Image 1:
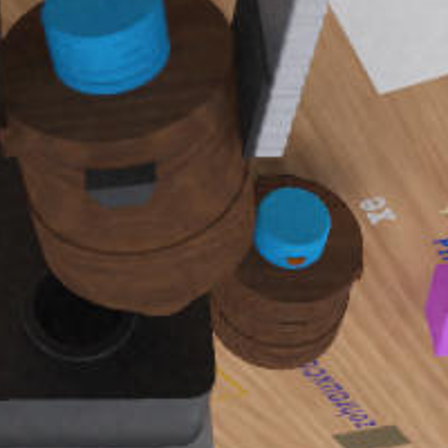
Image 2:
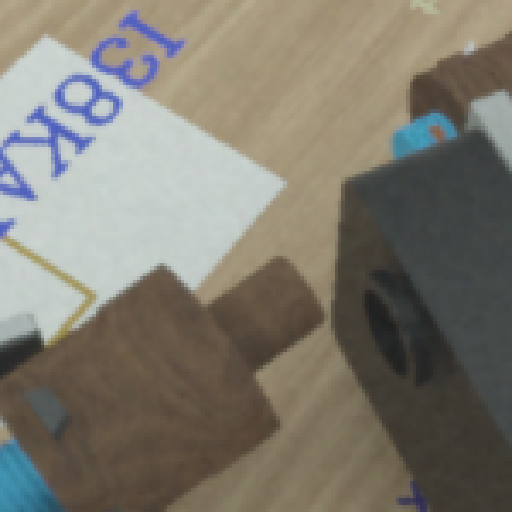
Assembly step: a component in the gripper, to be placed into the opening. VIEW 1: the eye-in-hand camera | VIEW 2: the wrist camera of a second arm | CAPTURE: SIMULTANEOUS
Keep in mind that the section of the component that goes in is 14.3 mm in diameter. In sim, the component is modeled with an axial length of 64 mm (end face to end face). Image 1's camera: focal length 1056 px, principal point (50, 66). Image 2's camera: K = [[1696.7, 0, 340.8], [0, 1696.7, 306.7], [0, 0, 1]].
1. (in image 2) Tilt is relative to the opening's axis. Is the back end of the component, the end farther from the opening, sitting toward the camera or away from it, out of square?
Away from it
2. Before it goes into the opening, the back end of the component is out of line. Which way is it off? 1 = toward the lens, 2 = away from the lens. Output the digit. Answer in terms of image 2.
2
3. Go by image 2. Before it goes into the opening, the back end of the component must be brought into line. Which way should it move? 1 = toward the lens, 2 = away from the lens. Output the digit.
1
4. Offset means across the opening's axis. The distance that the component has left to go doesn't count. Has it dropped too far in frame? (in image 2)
No
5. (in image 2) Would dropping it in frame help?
Yes
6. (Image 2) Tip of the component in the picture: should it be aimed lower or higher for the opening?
lower
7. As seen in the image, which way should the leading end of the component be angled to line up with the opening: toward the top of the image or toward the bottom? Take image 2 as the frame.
bottom
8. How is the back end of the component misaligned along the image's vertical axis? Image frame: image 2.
Tilted down
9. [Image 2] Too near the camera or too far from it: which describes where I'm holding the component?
Too far from it.
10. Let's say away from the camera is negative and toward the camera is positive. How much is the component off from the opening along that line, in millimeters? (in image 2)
-5.6 mm
